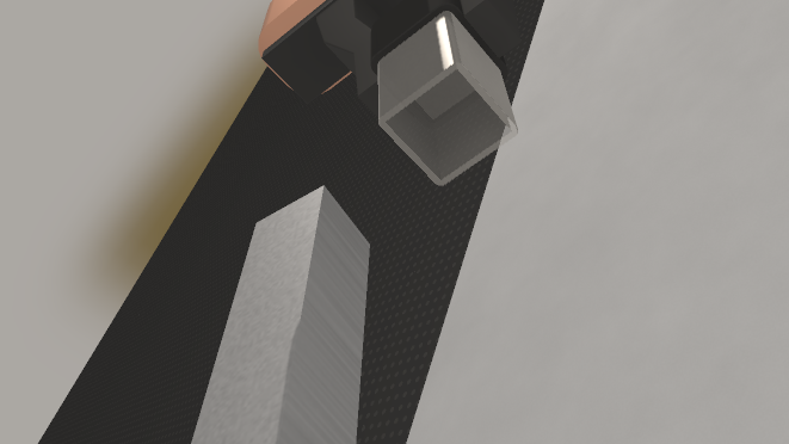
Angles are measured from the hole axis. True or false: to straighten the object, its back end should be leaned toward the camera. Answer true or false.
false
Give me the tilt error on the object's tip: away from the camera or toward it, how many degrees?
Away from the camera, 3°
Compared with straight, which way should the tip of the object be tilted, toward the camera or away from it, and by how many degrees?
Toward the camera, 3°
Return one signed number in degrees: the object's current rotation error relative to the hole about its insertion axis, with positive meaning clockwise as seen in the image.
7
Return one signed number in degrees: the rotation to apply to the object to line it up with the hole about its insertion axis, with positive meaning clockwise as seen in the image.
-7
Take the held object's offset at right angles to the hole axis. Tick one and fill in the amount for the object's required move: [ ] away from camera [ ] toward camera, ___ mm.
Toward camera, 20.9 mm
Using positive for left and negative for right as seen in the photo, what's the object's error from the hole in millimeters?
+24.9 mm
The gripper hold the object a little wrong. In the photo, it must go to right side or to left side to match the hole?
Right side
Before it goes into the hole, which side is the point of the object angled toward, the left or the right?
It's angled toward the right.
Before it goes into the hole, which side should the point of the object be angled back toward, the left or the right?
It should be angled back toward the left.
